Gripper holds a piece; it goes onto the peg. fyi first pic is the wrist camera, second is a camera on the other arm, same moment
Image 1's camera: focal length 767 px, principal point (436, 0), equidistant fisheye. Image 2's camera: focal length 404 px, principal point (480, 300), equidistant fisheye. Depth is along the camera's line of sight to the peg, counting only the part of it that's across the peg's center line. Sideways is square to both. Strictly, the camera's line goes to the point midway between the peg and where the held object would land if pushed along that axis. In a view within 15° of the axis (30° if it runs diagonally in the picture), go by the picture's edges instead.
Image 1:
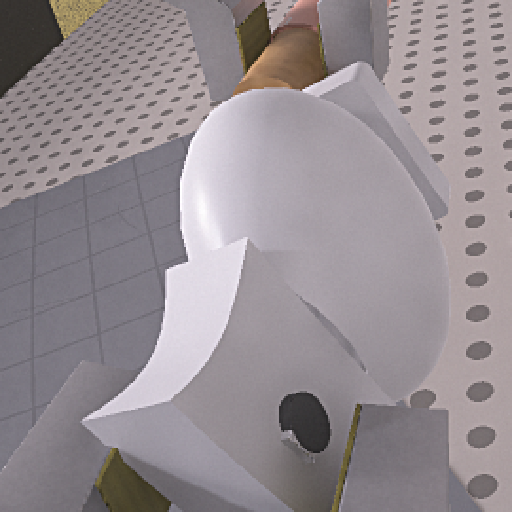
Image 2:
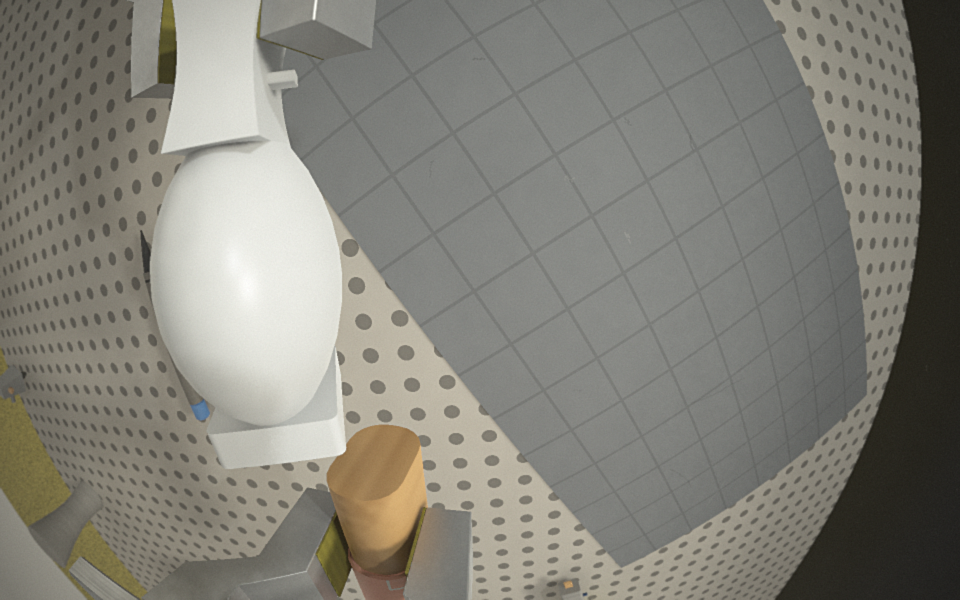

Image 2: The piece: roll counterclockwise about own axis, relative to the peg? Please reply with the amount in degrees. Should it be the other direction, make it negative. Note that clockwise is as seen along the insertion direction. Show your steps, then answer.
Across its leading end, its midline runs from (234, 422) to (343, 407)
Matched to the peg, that would run from (246, 406) to (336, 425)
So it's rolled about 30° counterclockwise
Answer: +30

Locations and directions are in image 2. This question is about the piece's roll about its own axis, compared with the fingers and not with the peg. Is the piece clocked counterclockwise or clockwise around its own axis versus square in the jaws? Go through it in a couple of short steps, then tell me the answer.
Across its leading end, its midline runs from (234, 422) to (343, 407)
Square in the fingers, that would run from (246, 406) to (336, 425)
So it's rolled about 30° counterclockwise
Answer: Counterclockwise

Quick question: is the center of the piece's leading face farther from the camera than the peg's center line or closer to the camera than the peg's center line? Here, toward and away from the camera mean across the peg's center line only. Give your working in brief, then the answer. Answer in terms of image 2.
Image 2: leading end at (287, 415), peg at (374, 458)
Image 1: leading end at (357, 151), peg at (270, 127)
Let g be the gap along the axis, d the offset away from image 2's camera, and s the offset to the right in image 2
s ≈ -15.8 mm
In image 2 it looks 11.6 mm out along the axis: 0.76 g + 0.64 d + 0.08 s = 11.6
In image 1 it looks 16.9 mm across the axis (right is positive): 0.94 d - 0.33 s = 16.9
Solving: g = 6.5 mm, d = 12.4 mm
Answer: Farther

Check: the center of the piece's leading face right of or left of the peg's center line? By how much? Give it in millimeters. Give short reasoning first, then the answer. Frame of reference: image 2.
Leading end at (287, 415), peg at (374, 458)
Gap along the axis ≈ 6.4 mm
Pushed straight on, it lands at (294, 439)
Its miss has a component of 73.0 px left
Scale that way ≈ 4.63 px/mm
Offset = 73.0 / 4.63 = 15.8 mm
Answer: Left, 15.8 mm

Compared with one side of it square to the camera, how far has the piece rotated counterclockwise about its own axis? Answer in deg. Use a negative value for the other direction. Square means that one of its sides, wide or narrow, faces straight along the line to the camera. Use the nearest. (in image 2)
-14

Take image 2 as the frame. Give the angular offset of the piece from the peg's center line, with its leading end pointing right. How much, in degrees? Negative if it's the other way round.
+1

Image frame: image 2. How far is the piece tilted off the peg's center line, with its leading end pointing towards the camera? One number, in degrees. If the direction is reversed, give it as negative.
+1

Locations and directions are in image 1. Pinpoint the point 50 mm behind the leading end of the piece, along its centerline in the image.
(296, 331)

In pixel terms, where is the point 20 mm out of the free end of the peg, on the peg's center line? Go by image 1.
(237, 179)

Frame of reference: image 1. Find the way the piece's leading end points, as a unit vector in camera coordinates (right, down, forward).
[0.09, -0.35, 0.93]

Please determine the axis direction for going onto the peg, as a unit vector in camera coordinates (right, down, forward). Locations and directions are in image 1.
[0.12, -0.35, 0.93]

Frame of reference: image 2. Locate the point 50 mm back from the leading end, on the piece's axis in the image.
(241, 170)

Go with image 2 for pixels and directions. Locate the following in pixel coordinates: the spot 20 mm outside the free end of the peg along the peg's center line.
(359, 373)

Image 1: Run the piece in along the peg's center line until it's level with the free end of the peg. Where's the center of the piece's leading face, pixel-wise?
(364, 135)

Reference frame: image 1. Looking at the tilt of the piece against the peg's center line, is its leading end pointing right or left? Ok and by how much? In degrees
Left, 1°

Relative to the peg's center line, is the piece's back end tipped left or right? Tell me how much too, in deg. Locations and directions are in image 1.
Right, 1°
